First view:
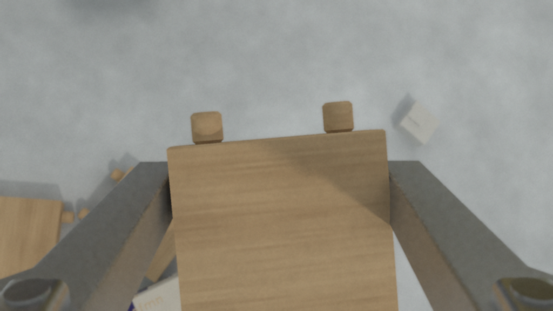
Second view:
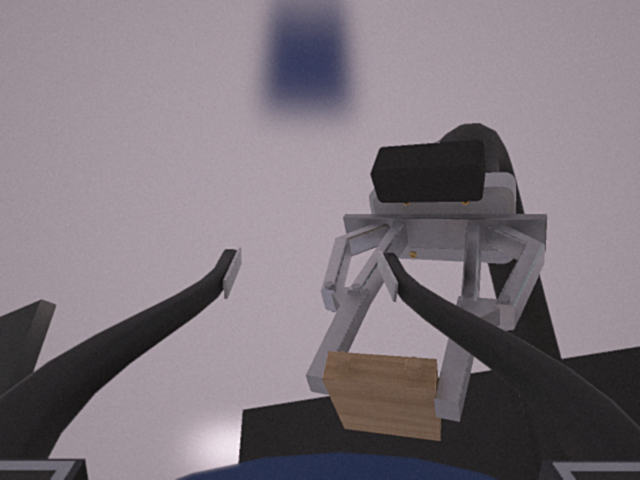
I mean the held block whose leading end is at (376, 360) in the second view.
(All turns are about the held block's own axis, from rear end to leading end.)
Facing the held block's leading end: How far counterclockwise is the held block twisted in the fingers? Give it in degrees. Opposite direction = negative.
7
